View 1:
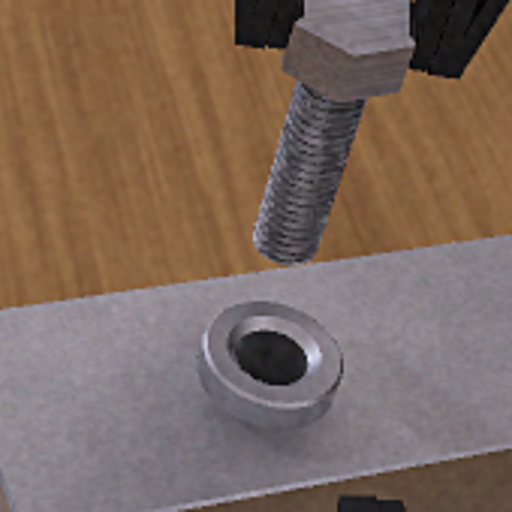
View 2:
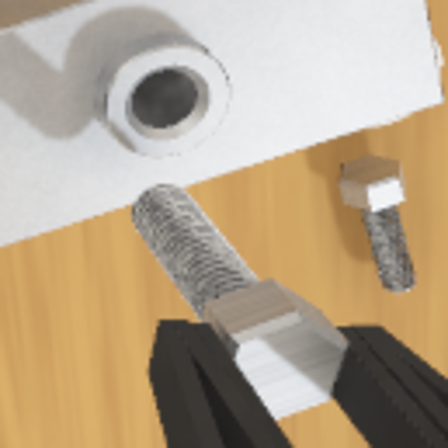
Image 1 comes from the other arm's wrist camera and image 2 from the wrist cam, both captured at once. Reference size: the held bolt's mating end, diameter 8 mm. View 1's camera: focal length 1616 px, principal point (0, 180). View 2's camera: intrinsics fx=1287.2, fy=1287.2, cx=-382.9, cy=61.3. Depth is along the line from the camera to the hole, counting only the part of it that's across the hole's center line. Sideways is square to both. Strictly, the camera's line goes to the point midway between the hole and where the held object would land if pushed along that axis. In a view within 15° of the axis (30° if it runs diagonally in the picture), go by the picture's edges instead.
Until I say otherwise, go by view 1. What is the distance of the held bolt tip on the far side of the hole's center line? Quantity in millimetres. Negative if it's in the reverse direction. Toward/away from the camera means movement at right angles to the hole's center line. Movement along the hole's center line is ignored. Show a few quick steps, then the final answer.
View 1: leading end at (284, 243), hole at (274, 350)
View 2: leading end at (160, 209), hole at (167, 103)
Let g be the gap along the axis, d the offset away from view 1's camera, and s the offset to the right in view 1
s ≈ -2.5 mm
In view 1 it looks 12.4 mm out along the axis: 0.7 g + 0.72 d + 0.01 s = 12.4
In view 2 it looks -9.2 mm across the axis (right is positive): -0.84 d - 0.55 s = -9.2
Solving: g = 4.8 mm, d = 12.6 mm
=> +12.6
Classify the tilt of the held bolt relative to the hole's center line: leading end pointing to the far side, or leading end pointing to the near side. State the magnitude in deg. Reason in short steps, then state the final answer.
If it were straight, the held bolt would be seen about 48° from end-on
It's seen about 47° from end-on
Its back end leans 48 - 47 = 1° to the near side, so its leading end points to the far side
=> far side, 1 deg
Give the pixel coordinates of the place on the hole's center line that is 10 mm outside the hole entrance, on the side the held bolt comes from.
(293, 290)
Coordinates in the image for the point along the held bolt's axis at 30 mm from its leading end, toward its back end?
(345, 44)
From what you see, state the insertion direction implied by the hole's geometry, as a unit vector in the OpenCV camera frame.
[-0.10, 0.74, 0.67]
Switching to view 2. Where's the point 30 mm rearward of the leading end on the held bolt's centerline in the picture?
(263, 345)
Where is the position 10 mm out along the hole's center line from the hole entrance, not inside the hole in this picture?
(197, 138)
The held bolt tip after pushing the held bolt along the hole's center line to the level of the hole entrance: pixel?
(147, 191)
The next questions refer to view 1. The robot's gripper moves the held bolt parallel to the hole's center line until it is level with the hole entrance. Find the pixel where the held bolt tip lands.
(275, 271)
